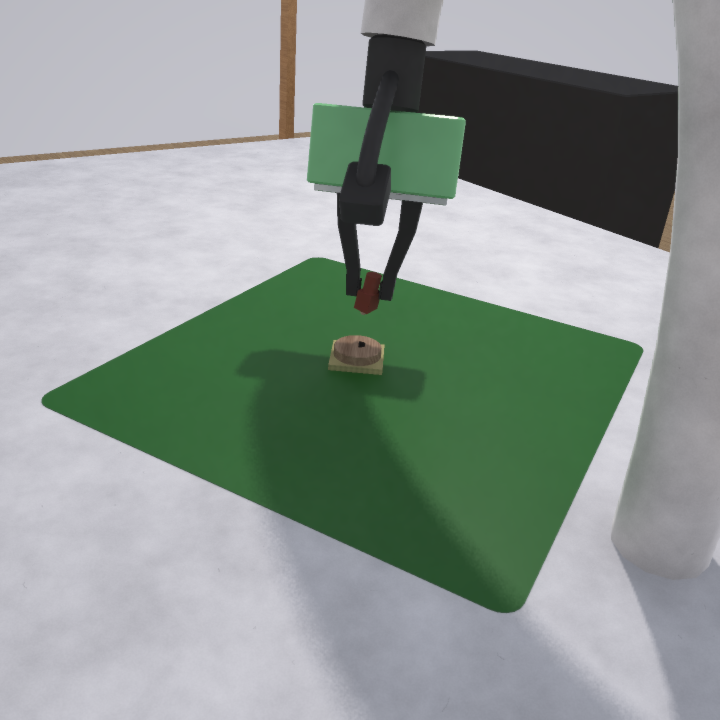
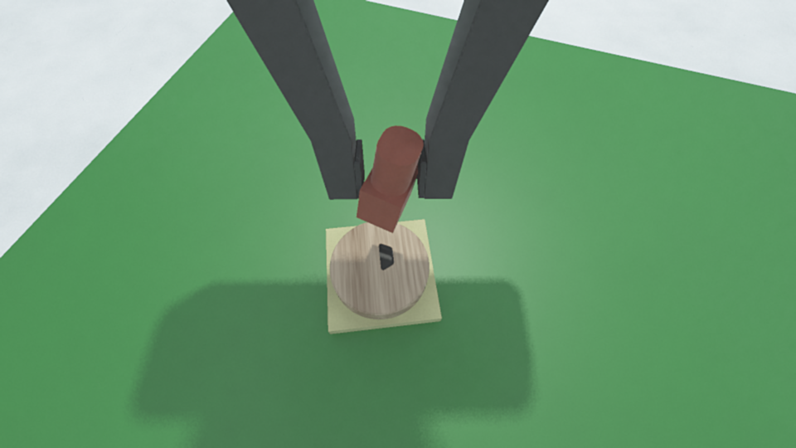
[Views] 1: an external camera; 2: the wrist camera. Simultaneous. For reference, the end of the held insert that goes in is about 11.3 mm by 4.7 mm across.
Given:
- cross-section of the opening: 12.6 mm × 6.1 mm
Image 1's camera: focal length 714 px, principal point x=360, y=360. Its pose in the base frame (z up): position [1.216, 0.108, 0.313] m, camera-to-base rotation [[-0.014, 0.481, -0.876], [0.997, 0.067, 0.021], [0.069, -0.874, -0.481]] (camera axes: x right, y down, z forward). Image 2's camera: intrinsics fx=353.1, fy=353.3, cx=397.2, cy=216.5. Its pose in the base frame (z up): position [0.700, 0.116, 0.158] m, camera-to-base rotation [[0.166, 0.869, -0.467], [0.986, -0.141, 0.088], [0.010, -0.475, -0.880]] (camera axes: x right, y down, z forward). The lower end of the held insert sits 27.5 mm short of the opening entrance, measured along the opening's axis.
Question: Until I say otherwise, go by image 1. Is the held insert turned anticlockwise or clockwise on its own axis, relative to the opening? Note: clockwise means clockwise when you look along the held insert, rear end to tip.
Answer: clockwise

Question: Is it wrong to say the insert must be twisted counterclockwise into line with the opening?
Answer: No
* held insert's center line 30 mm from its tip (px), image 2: x=395, y=164
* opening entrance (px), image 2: x=386, y=256
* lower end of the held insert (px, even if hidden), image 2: x=382, y=213
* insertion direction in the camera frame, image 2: [-0.01, 0.48, 0.88]
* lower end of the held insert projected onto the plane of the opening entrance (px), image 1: x=361, y=341
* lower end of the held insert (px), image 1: x=364, y=314
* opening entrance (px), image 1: x=361, y=344
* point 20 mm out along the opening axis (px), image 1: x=363, y=324
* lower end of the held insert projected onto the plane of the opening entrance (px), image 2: x=384, y=243

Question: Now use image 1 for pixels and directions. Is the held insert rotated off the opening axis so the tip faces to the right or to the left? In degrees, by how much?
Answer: left, 9 degrees

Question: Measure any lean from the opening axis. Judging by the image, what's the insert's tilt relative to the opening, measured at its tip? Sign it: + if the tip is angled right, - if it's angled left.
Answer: -9°
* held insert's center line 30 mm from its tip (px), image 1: x=371, y=283

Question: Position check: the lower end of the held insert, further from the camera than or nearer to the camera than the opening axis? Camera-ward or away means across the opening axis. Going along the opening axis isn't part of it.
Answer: further
